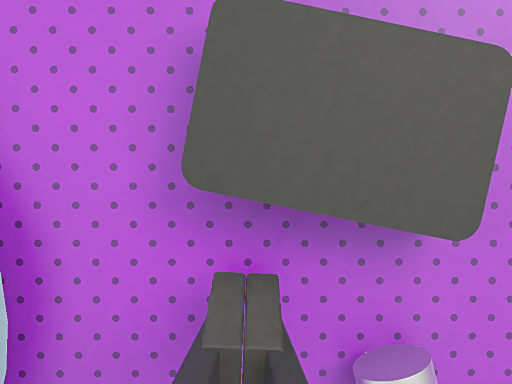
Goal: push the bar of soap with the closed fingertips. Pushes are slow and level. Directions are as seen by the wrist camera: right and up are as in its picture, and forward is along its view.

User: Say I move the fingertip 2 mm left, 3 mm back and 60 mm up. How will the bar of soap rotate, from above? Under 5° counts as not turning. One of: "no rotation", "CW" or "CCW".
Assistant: CW
